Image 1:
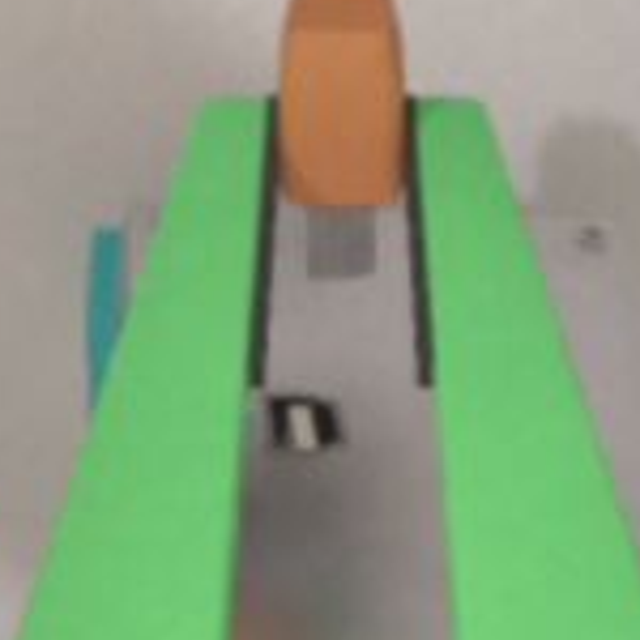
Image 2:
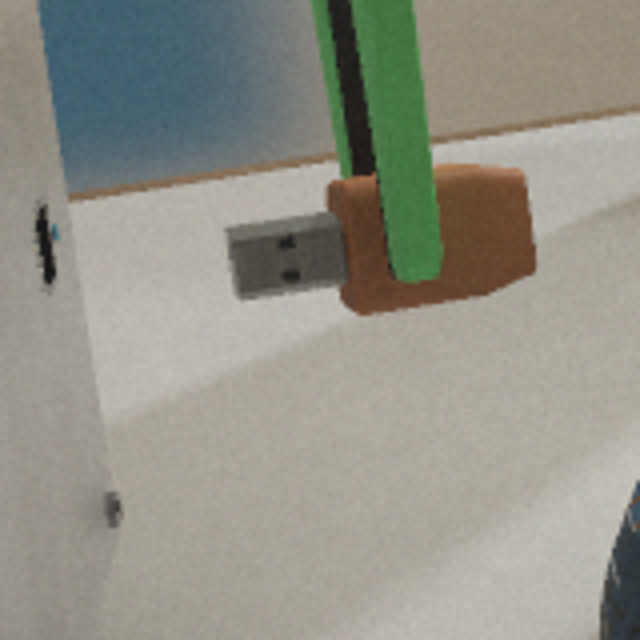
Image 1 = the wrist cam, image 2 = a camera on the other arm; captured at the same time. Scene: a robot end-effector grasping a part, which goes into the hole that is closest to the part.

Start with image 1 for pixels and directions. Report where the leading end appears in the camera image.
(341, 259)
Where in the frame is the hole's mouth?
(304, 422)
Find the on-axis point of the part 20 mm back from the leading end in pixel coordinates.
(341, 107)
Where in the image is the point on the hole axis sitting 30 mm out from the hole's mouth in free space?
(346, 210)
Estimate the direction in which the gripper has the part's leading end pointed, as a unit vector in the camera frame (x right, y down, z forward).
[0.00, 0.88, 0.47]
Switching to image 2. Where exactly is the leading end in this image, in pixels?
(232, 265)
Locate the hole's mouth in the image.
(44, 247)
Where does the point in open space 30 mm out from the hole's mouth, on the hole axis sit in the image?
(315, 215)
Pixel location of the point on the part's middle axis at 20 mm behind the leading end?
(411, 237)
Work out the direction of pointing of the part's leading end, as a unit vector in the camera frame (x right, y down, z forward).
[-0.99, 0.15, -0.03]
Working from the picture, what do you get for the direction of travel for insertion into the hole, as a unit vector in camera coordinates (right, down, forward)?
[-0.98, 0.12, 0.13]
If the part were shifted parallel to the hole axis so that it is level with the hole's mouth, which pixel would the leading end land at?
(48, 286)
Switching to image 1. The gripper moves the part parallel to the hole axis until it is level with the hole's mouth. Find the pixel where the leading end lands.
(313, 398)
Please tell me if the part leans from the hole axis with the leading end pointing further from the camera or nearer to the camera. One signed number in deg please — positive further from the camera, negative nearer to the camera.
2
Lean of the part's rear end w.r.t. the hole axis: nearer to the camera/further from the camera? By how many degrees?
2° nearer
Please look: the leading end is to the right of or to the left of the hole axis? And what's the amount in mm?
0.5 mm right
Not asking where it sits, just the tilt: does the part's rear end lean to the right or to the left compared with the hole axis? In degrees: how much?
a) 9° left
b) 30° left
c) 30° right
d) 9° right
a
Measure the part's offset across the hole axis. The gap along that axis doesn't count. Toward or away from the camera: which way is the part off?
Away from the camera
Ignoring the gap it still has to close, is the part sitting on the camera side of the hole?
No
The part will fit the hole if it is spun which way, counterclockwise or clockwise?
counterclockwise
